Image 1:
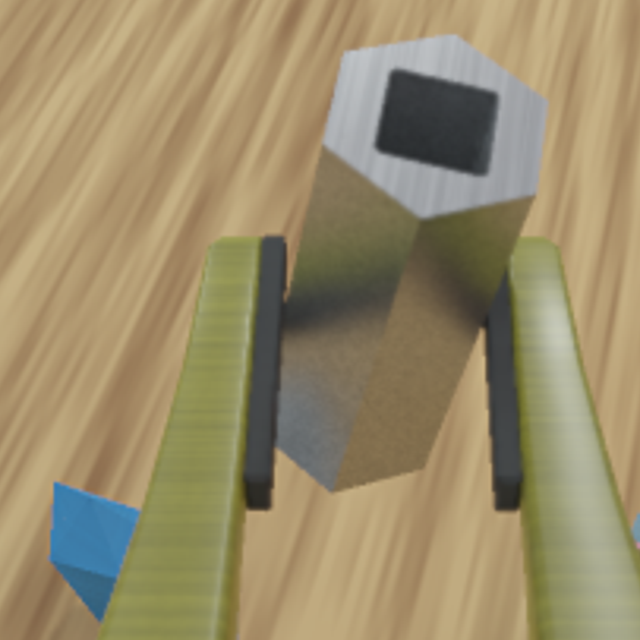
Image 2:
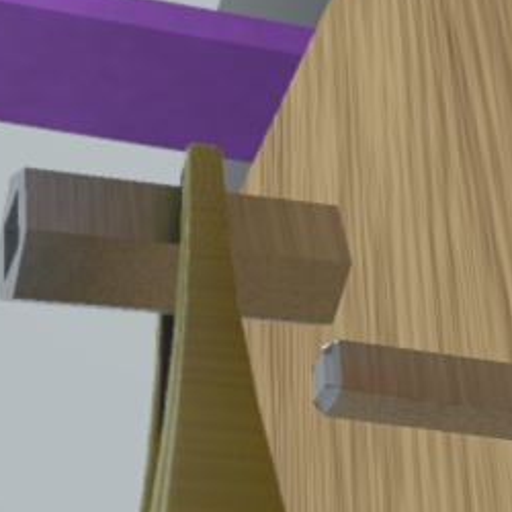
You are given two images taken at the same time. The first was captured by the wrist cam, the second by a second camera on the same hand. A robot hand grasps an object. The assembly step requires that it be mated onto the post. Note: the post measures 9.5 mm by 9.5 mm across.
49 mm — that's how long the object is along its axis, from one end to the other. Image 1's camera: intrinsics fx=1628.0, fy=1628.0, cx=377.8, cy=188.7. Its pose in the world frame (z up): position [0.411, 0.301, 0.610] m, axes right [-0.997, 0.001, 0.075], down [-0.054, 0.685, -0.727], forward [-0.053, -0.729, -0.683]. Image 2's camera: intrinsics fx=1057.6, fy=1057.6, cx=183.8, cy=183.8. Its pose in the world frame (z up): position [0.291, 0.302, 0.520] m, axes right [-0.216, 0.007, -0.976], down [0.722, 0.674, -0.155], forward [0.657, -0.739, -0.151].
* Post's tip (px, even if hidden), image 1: [192, 489]
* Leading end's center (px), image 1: [348, 409]
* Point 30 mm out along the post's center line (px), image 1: [192, 294]
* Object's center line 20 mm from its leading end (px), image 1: [379, 308]
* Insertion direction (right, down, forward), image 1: [-0.08, 0.73, 0.68]
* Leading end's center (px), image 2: [320, 266]
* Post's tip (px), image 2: [318, 376]
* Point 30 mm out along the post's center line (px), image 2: [135, 351]
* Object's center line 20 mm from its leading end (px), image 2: [201, 254]
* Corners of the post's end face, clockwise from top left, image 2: [324, 342], [328, 385], [312, 409], [310, 367]
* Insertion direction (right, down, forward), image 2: [0.98, 0.15, 0.15]
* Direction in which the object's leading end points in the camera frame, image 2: [0.94, 0.12, 0.33]
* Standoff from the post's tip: 4 mm
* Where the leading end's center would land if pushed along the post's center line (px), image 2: [343, 270]
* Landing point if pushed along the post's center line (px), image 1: [345, 431]
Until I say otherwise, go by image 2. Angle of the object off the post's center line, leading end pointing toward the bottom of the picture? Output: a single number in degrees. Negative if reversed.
-2.9
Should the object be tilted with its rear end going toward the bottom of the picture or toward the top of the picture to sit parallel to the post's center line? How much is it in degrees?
2.9 degrees up
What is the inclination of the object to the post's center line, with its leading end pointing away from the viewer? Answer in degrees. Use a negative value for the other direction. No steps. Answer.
10.2
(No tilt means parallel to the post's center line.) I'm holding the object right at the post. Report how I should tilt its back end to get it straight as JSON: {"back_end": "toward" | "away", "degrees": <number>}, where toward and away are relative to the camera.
{"back_end": "away", "degrees": 10.2}
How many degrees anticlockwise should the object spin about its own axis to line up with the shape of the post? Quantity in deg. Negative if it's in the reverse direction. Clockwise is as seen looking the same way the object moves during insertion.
1.3
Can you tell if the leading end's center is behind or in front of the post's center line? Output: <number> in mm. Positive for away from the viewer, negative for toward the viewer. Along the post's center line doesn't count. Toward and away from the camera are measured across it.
-6
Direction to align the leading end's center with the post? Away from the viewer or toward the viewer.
Away
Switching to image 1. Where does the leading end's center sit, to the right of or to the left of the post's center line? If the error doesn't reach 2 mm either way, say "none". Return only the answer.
Right
